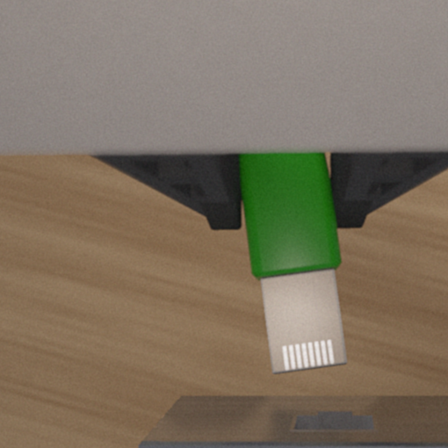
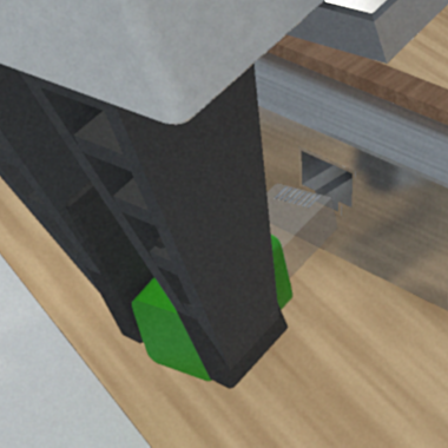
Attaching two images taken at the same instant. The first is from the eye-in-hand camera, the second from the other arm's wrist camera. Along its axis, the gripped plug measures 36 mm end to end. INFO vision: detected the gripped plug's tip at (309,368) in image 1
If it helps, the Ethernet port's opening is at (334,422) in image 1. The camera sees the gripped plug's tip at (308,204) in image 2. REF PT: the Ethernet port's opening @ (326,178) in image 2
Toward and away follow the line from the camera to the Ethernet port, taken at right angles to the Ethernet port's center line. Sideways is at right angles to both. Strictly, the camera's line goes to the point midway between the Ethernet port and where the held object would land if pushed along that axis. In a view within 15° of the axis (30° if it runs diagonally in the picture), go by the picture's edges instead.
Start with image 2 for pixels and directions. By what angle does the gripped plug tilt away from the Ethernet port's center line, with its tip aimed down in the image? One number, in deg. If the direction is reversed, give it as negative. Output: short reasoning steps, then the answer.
Tip at (308,204)
30 mm back along its center line: (196,316)
If it were straight, that would be at (175,286)
The difference has a component of 37.2 px down in the image
At about 6.39 px/mm, that's 37.2 / 6.39 = 5.8 mm
Its back end leans asin(5.8 / 30) = 11° that way, so its tip points up in the image
Final answer: -11
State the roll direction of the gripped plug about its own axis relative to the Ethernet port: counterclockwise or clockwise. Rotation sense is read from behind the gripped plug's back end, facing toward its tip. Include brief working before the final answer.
Across its tip, its midline runs from (281,197) to (335,211)
Matched to the Ethernet port, that would run from (281,195) to (335,214)
So it's rolled about 5° counterclockwise
Final answer: Counterclockwise
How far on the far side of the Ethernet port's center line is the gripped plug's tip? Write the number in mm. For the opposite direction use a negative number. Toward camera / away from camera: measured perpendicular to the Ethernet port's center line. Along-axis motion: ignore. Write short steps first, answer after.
Image 2: tip at (308,204), Ethernet port at (326,178)
Image 1: tip at (309,368), Ethernet port at (334,422)
Let g be the gap along the axis, d the offset away from image 2's camera, and s the offset downward in image 2
s ≈ 2.2 mm
In image 2 it looks 5.0 mm out along the axis: 0.78 g + 0.63 d = 5.0
In image 1 it looks -3.7 mm across the axis (right is positive): 0.75 d - 0.66 s = -3.7
Solving: g = 8.8 mm, d = -3.0 mm
Final answer: -3.0
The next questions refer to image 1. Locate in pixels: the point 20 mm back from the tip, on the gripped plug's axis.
(293,243)
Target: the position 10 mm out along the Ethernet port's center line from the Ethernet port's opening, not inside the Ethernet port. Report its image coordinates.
(333,359)
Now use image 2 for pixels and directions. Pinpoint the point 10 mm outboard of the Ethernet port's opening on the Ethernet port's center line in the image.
(287,202)
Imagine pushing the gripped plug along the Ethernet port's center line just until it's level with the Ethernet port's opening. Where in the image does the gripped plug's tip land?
(342,183)
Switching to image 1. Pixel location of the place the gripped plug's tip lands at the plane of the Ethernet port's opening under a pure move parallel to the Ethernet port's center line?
(310,423)
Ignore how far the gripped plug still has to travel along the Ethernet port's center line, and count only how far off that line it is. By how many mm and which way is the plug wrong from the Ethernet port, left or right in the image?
3.7 mm left
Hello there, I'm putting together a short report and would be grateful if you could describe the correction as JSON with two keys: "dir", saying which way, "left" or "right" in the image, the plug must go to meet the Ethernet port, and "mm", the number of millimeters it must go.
{"dir": "right", "mm": 3.7}
